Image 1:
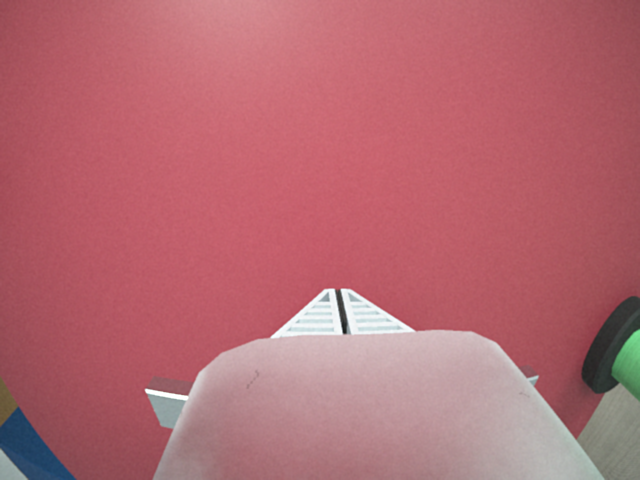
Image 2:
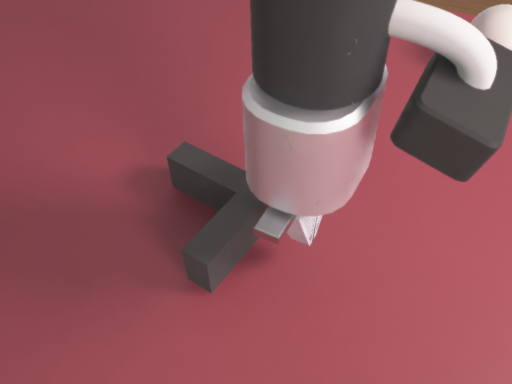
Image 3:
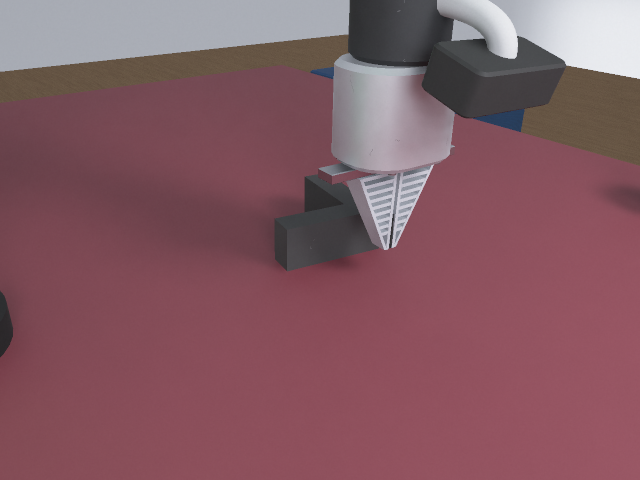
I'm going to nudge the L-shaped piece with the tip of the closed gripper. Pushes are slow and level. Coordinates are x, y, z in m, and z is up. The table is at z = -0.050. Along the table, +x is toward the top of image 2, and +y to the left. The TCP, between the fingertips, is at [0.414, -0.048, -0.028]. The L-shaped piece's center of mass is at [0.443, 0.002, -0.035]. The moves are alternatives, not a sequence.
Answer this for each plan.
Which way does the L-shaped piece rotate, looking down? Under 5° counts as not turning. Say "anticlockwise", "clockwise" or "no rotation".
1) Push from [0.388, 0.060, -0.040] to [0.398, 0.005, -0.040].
anticlockwise
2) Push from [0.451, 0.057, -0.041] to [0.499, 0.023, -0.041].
clockwise
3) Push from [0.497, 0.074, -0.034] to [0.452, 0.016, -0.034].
no rotation
